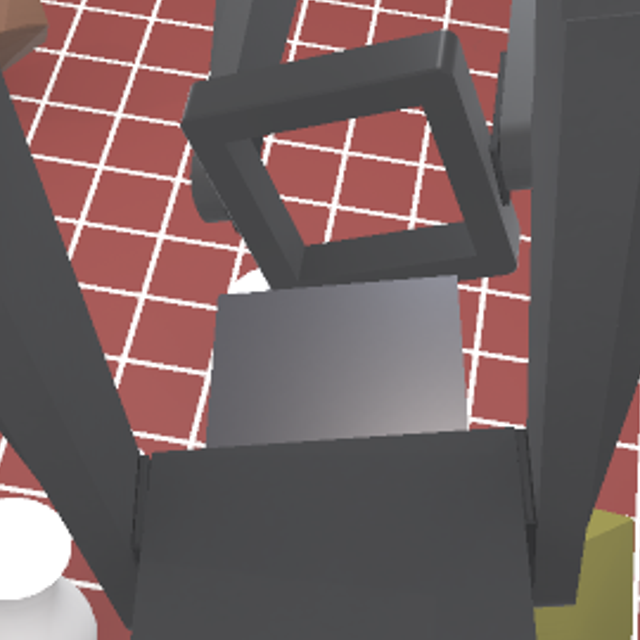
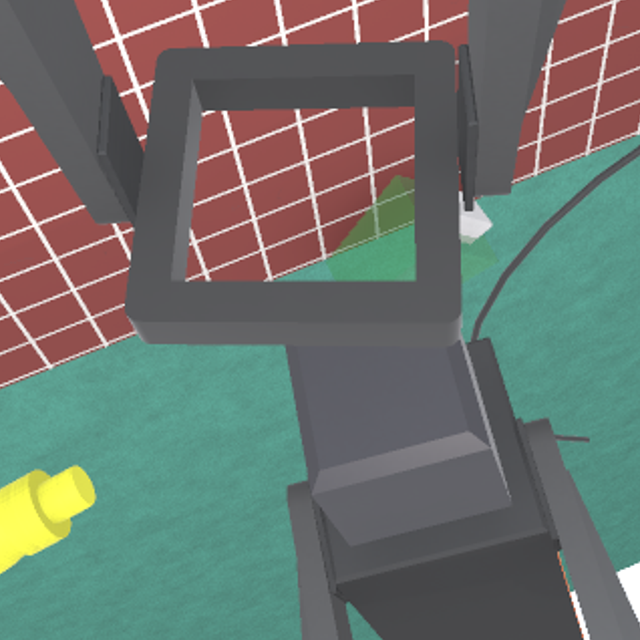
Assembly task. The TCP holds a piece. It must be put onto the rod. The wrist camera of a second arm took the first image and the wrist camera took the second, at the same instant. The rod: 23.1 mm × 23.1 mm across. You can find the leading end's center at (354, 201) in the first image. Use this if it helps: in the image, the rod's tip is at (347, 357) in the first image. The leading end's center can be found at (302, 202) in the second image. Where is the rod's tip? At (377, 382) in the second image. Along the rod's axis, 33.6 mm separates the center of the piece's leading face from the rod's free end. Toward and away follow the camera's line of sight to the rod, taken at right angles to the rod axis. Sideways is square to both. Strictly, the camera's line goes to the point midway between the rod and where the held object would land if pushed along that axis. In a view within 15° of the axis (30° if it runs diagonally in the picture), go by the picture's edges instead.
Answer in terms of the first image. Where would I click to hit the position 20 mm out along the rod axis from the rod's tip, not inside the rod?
(347, 232)

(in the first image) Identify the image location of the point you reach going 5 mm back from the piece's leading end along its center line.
(359, 171)

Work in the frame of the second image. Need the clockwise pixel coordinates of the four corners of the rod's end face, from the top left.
(295, 337), (432, 298), (468, 431), (319, 470)

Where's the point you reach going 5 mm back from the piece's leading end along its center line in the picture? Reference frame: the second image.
(298, 180)

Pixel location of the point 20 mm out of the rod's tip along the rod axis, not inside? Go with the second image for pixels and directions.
(340, 309)

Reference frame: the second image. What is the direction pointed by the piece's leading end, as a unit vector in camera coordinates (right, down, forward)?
[0.13, 0.50, 0.85]

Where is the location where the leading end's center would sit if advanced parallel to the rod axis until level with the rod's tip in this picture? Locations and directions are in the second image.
(370, 339)

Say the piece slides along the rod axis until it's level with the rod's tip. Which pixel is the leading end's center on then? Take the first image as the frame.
(356, 399)

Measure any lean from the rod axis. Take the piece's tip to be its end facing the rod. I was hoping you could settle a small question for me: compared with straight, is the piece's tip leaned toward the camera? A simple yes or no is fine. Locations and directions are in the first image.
No

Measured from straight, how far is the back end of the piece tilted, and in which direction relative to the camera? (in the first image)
8°, toward the camera

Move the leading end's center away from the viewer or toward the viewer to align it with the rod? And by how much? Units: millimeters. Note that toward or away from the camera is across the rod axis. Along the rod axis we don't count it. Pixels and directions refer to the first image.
6.1 mm toward

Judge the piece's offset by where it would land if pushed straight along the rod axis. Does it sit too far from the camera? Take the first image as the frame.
Yes.

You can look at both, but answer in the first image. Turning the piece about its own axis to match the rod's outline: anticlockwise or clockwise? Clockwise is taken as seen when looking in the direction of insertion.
Anticlockwise

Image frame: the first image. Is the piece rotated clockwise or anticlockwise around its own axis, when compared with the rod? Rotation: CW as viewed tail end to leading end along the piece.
Clockwise

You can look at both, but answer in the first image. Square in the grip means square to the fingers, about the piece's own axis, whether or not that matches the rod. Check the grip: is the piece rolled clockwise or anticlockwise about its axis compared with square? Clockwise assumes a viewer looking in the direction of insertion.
Clockwise

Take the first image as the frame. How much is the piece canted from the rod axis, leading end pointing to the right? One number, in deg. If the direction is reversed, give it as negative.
-8

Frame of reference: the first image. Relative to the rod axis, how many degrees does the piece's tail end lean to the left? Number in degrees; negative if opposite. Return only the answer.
-8

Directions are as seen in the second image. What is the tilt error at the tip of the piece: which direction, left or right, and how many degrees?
Left, 7°
